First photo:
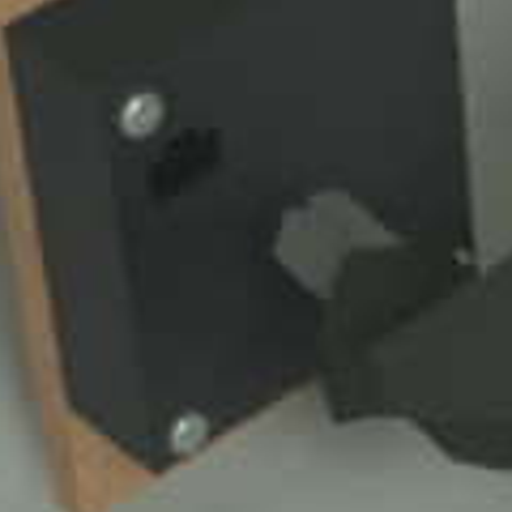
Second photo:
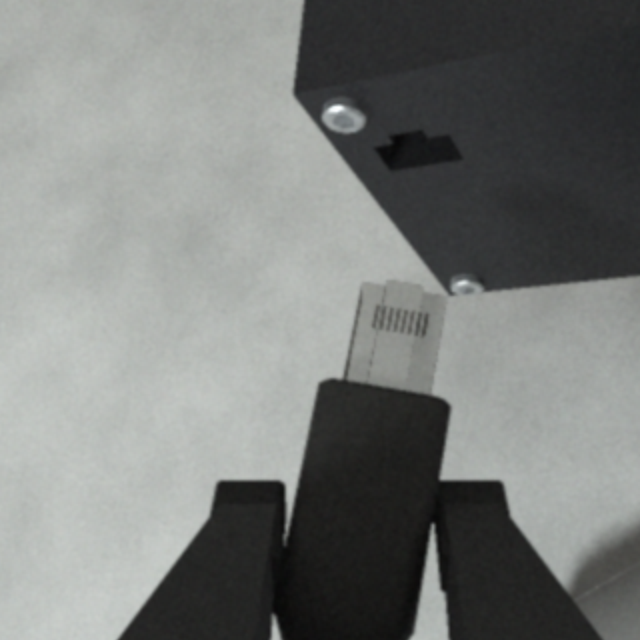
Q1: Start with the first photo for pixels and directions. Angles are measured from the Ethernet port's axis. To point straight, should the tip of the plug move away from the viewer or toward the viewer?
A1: toward
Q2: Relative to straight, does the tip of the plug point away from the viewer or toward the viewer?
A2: away
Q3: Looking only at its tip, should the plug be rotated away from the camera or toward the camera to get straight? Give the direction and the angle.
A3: Toward the camera, 4°
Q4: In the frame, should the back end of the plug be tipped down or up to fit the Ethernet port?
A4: up
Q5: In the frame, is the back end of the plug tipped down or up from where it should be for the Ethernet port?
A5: down
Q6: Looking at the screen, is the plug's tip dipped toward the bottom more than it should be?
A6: No
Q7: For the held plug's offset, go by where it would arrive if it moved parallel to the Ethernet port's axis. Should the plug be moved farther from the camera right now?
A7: Yes
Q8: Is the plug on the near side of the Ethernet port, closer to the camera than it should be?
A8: Yes
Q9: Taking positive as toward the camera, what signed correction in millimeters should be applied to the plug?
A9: -3.0 mm
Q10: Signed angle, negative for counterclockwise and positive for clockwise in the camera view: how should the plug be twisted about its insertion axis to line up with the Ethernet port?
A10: -23°
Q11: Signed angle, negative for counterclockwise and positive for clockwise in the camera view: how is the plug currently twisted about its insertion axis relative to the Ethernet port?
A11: 23°
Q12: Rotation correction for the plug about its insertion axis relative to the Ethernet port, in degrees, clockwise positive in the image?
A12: -23
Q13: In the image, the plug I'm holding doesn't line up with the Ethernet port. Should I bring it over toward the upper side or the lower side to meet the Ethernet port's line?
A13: lower
